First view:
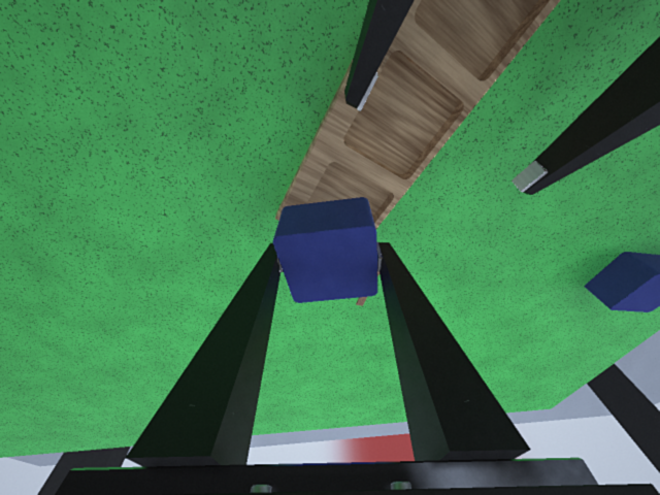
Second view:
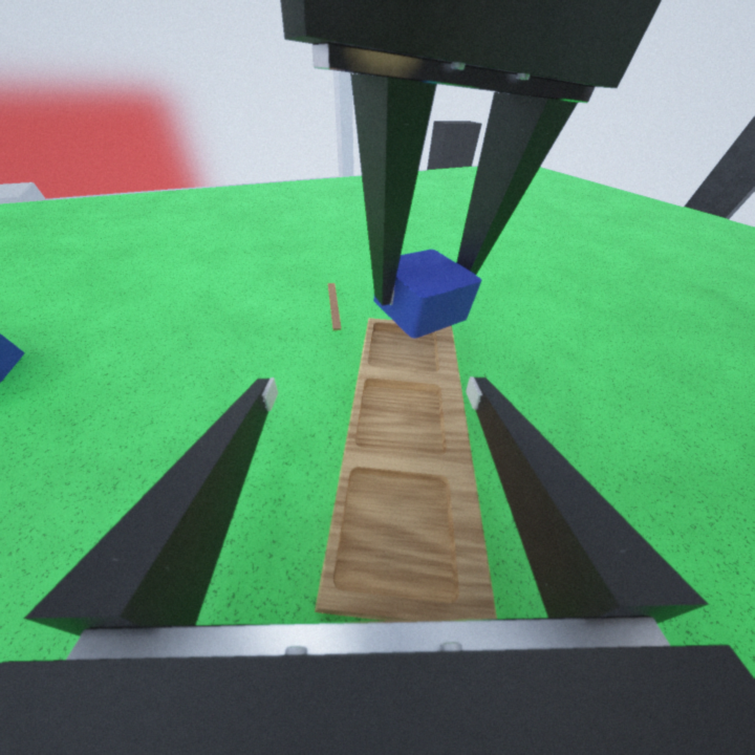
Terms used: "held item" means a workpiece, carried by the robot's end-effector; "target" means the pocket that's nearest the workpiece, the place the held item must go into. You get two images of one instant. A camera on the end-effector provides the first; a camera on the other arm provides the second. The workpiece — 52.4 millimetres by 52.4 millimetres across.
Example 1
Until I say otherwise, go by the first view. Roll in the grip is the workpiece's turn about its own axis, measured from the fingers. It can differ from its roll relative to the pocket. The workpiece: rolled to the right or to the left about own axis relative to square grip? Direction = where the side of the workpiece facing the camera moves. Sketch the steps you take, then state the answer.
Across its leading end, its midline runs from (290, 241) to (370, 232)
Square in the fingers, that would run from (289, 237) to (369, 236)
So it's rolled about 8° to the left
Final answer: left
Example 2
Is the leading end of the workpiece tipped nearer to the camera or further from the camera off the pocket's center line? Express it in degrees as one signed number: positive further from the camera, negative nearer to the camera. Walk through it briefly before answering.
Leading end at (329, 236)
30 mm back along its center line: (330, 268)
If it were straight, that would be at (332, 268)
The difference has a component of 0.5 px nearer to the camera
At about 1.3 px/mm, that's 0.5 / 1.3 = 0.4 mm
Its tail end leans asin(0.4 / 30) = 1° that way, so its leading end points further from the camera
Final answer: +1
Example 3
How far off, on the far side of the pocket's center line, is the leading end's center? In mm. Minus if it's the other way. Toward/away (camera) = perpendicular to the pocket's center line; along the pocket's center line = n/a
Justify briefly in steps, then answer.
The first view: leading end at (329, 236), pocket at (345, 208)
The second view: leading end at (419, 309), pocket at (404, 344)
Let g be the gap along the axis, d the offset away from the first view's camera, and s the offset to the right in the first view
s ≈ -12.9 mm
In the first view it looks 15.9 mm out along the axis: 0.51 g + 0.86 d + 0.06 s = 15.9
In the second view it looks 27.5 mm out along the axis: 0.76 g + 0.49 d - 0.43 s = 27.5
Solving: g = 26.5 mm, d = 3.7 mm
Final answer: +3.7
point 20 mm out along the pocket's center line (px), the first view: (348, 224)
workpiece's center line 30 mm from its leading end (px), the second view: (428, 271)
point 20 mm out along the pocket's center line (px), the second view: (407, 324)
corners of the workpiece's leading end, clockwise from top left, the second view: (371, 300), (424, 285), (469, 319), (412, 340)
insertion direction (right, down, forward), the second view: [-0.04, 0.66, 0.75]
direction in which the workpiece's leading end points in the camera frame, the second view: [-0.08, 0.67, 0.74]
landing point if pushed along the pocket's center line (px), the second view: (414, 337)
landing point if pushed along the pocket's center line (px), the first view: (328, 215)
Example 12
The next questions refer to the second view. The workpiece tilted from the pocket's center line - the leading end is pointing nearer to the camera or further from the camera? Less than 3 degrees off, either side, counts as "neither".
neither
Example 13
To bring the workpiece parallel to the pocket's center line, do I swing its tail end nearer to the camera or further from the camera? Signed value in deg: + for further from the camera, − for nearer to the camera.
-1
